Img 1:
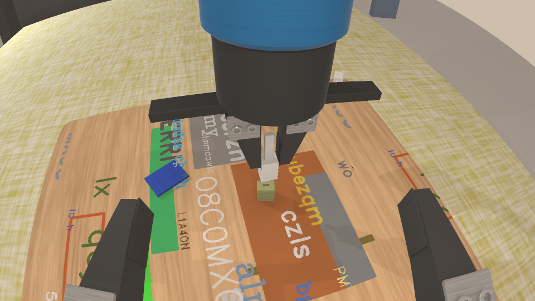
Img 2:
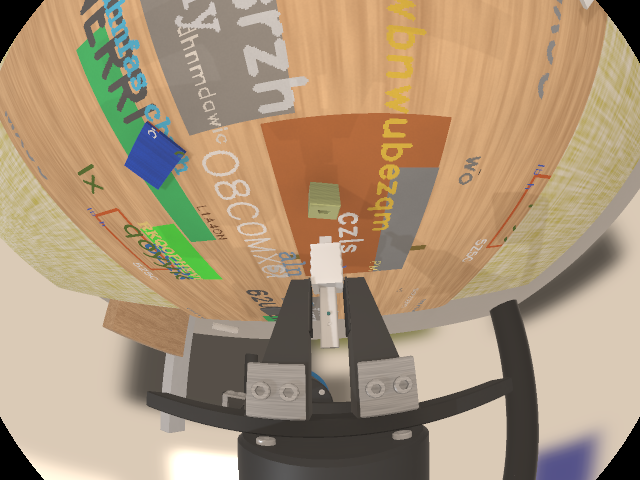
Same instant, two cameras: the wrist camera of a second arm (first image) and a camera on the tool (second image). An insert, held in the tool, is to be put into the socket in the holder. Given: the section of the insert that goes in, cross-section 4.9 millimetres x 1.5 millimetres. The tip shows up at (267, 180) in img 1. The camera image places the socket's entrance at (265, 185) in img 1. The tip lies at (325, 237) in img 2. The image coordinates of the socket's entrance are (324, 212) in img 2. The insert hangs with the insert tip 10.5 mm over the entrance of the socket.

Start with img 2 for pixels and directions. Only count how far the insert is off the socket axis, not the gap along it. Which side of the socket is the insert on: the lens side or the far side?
the far side

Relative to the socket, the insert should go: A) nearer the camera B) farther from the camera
A

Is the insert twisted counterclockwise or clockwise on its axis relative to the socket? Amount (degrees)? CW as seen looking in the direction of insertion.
Can't tell exactly from this view: somewhere between 9.0 deg clockwise and 22.0 deg counterclockwise. A closer look or another angle would help.

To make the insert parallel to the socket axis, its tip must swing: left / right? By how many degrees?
0.0 deg
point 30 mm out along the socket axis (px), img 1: (266, 157)
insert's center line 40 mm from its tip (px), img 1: (269, 139)
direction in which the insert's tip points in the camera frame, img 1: [-0.03, 0.69, 0.72]
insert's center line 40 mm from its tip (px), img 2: (329, 333)
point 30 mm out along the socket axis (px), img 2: (326, 274)
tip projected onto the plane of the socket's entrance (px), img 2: (324, 218)
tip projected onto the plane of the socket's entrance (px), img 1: (267, 189)

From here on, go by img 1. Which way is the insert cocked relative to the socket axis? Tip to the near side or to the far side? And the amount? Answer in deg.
0.0 deg
